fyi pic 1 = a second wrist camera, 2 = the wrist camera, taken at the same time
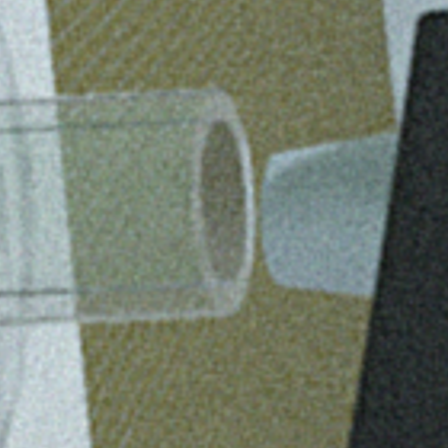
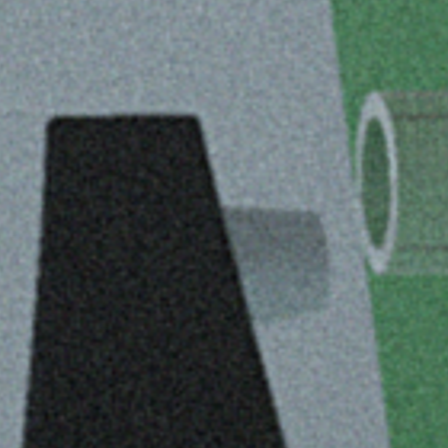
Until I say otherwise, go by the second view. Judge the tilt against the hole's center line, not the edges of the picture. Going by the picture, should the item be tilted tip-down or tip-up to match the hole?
tip-down
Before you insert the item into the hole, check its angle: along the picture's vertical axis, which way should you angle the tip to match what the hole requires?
Down
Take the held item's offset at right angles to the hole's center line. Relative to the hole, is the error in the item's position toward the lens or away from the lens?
Toward the lens
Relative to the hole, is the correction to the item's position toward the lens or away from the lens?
Away from the lens
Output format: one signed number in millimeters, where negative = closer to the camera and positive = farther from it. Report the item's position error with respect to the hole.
-1.9
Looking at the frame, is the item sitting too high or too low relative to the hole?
Too low
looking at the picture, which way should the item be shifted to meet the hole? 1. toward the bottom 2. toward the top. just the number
2
